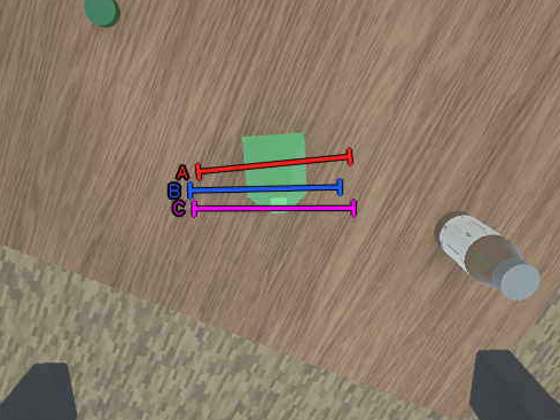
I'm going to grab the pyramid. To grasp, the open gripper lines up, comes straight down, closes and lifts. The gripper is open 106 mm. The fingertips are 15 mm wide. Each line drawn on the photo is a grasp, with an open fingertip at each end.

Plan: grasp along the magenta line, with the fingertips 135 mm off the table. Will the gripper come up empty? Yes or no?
No
